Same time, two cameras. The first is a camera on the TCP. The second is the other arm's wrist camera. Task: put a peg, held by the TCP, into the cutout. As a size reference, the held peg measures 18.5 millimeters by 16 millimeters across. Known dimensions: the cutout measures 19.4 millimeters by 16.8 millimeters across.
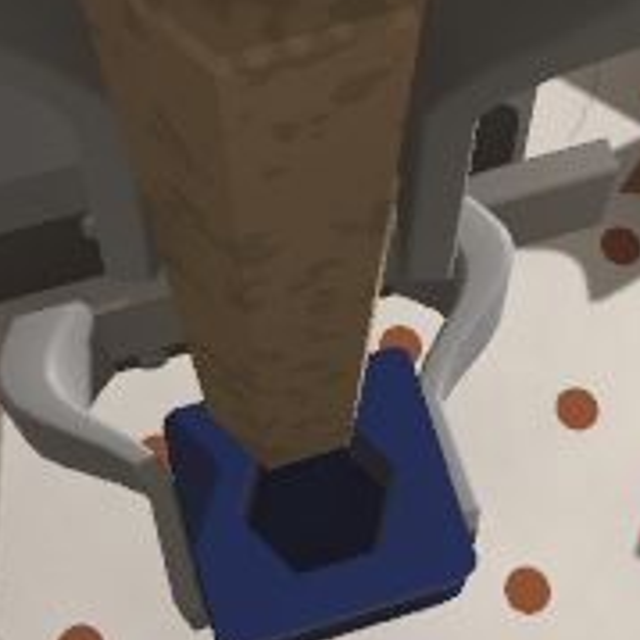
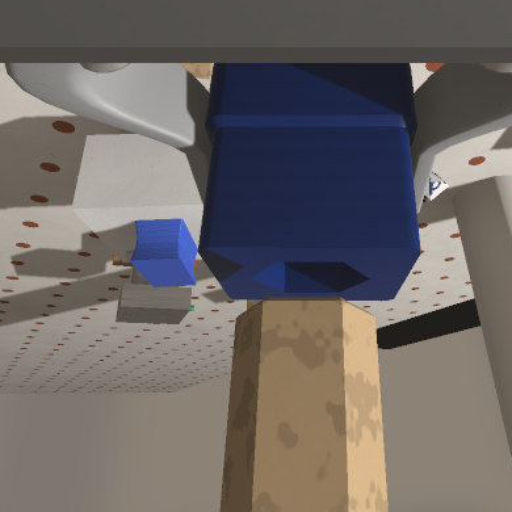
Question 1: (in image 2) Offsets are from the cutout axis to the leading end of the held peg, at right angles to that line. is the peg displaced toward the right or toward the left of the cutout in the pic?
toward the left

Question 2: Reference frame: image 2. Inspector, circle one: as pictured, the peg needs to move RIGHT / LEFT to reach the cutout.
Right

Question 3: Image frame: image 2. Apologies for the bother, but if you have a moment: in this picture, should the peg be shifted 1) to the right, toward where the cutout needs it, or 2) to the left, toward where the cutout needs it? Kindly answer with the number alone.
1

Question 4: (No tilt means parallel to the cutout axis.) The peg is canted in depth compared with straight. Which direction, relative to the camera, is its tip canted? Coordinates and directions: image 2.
Away from the camera

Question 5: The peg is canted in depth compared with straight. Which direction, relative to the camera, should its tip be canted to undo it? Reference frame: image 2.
Toward the camera

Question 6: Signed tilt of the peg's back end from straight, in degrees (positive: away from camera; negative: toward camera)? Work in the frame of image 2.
-2°

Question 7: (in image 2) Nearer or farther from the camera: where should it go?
farther
